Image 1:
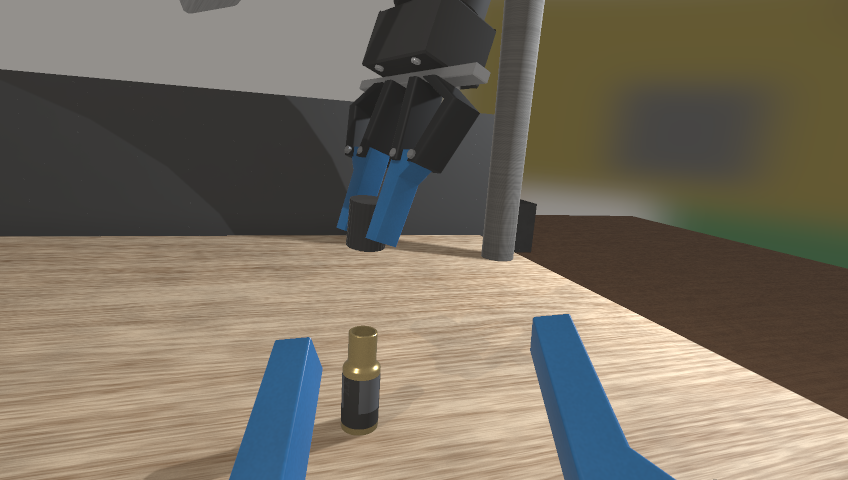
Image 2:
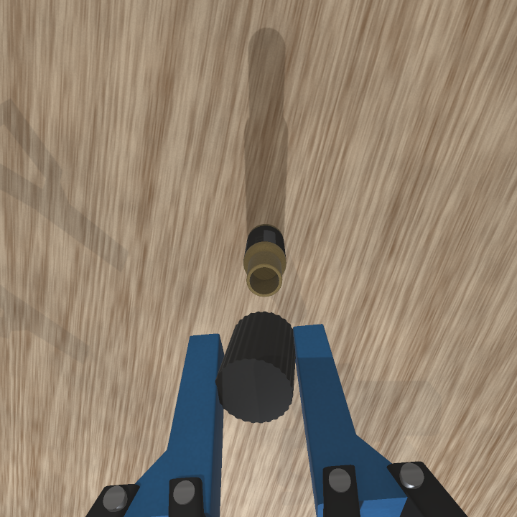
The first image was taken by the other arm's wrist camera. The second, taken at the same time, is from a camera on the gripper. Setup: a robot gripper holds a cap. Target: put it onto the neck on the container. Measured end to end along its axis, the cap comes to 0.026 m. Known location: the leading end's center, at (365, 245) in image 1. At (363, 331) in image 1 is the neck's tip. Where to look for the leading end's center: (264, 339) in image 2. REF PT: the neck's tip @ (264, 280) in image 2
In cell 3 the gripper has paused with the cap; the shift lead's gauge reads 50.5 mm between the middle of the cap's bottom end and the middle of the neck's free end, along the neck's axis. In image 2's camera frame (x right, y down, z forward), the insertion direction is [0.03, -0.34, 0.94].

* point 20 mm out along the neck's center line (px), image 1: (364, 298)
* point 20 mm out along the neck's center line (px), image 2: (263, 300)
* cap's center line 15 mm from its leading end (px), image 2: (258, 367)
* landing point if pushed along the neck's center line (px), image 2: (265, 279)
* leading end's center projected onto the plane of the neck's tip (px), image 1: (361, 331)

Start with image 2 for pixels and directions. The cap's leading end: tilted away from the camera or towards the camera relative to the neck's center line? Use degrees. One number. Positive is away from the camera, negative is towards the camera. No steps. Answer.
-1

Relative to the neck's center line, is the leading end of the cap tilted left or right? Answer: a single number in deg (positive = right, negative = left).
6

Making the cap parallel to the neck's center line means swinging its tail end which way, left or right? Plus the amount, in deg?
6° right

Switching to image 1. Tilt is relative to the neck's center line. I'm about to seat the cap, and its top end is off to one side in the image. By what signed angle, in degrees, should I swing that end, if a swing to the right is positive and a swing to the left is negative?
-3°

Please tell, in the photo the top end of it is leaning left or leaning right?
right
